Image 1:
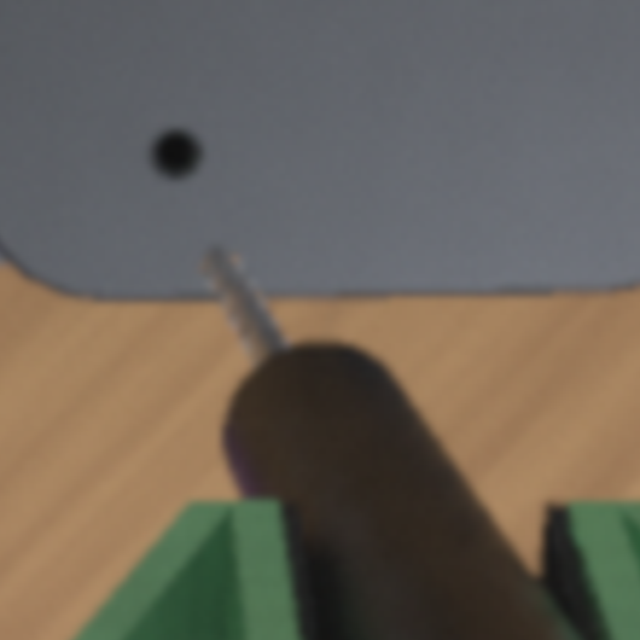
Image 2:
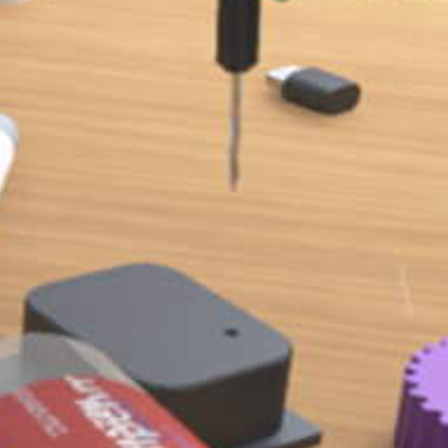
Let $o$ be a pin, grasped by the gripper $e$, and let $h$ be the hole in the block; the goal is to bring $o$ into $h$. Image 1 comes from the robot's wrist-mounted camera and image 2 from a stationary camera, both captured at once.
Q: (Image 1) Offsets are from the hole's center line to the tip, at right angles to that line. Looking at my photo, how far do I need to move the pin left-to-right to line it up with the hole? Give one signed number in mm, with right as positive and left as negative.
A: -1.0 mm

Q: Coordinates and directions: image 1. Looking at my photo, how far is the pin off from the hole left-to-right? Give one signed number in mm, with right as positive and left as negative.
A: +1.0 mm

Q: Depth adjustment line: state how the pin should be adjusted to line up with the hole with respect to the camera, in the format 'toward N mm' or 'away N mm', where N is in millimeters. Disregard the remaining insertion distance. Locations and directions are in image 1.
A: away 4.1 mm

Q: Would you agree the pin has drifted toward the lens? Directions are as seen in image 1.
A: Yes

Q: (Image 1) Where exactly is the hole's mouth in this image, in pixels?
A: (175, 153)

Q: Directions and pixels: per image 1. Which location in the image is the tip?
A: (210, 250)

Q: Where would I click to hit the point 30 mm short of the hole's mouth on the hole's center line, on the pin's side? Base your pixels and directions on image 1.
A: (203, 313)

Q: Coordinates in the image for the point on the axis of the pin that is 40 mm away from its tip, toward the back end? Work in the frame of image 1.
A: (391, 561)

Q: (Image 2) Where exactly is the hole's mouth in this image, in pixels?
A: (231, 332)

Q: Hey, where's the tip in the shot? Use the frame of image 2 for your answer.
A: (233, 192)

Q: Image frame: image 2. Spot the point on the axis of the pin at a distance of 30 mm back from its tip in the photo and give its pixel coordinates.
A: (237, 43)

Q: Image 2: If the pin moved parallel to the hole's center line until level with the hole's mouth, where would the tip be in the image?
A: (214, 336)

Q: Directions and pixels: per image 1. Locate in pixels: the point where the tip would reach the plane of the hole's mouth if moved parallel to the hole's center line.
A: (179, 89)

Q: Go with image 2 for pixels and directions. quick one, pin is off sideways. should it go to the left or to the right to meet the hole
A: to the right

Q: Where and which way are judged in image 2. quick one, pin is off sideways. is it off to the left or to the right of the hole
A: to the left
